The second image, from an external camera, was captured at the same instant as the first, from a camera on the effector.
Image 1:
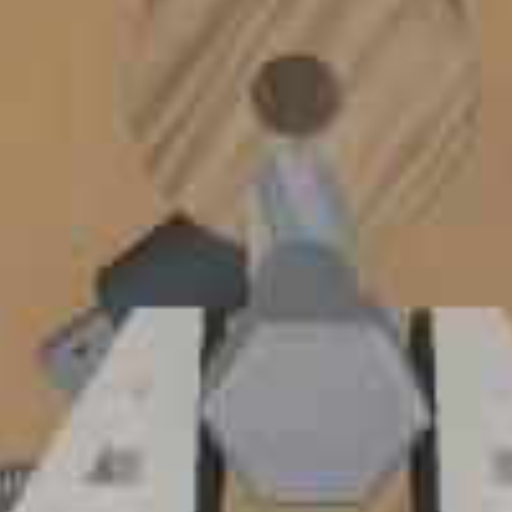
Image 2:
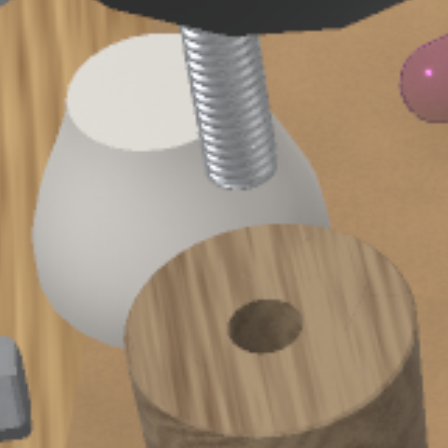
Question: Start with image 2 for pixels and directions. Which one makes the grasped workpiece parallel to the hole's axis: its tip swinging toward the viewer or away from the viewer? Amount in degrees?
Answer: Away, 5°

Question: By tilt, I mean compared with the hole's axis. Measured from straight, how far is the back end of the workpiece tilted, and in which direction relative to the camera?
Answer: 5°, away from the camera
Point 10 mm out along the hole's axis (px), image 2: [255, 262]
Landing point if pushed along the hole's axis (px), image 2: [266, 326]
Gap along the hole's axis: 24 mm
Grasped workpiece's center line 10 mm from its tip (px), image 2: [229, 91]
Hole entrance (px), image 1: [295, 95]
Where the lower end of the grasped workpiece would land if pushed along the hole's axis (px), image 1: [296, 96]
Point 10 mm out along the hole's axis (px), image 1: [294, 132]
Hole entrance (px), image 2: [265, 326]
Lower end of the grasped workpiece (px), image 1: [293, 192]

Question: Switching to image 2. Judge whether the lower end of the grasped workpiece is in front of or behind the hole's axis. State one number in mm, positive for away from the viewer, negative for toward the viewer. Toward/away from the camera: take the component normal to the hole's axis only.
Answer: 0
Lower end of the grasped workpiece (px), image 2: [241, 169]
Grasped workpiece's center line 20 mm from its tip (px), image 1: [302, 279]
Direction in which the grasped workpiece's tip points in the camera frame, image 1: [-0.04, -0.33, 0.94]

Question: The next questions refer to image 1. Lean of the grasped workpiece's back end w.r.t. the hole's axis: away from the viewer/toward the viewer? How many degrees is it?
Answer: Toward, 4°
